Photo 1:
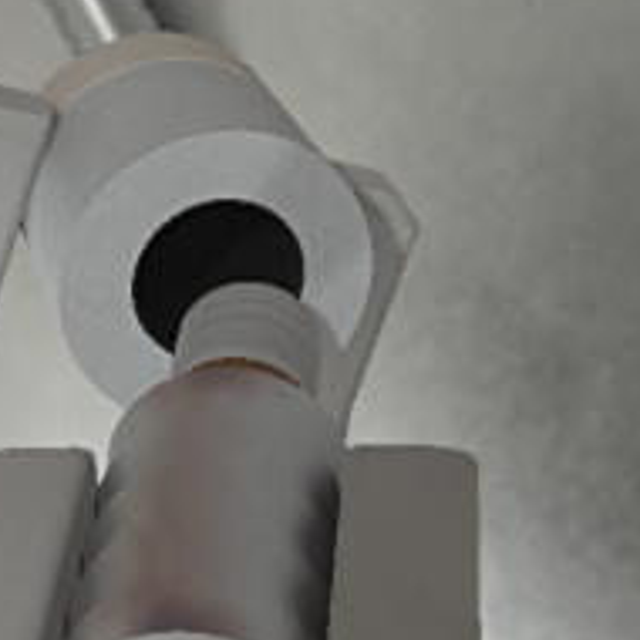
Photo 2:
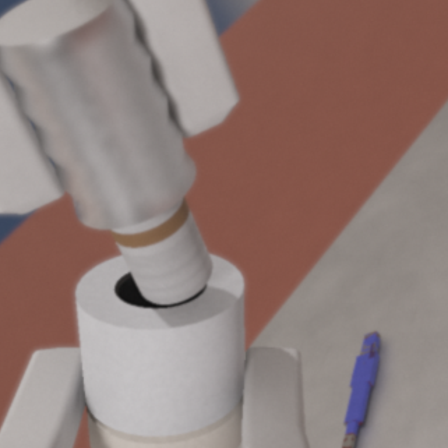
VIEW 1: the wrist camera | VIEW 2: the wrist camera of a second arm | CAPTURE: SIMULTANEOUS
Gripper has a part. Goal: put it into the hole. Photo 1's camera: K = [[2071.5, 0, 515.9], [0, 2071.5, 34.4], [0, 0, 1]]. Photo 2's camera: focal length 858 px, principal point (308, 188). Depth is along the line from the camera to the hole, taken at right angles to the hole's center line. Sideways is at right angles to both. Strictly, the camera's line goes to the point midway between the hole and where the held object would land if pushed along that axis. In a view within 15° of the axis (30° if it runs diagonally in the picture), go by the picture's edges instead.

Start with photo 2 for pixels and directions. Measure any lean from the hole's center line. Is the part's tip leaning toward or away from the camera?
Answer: It's leaning away from the camera.

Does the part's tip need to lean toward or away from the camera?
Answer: It needs to lean toward the camera.

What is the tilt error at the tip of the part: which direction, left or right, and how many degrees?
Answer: Right, 17.6°

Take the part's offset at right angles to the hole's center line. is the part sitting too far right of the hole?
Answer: yes

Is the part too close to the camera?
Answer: Yes.
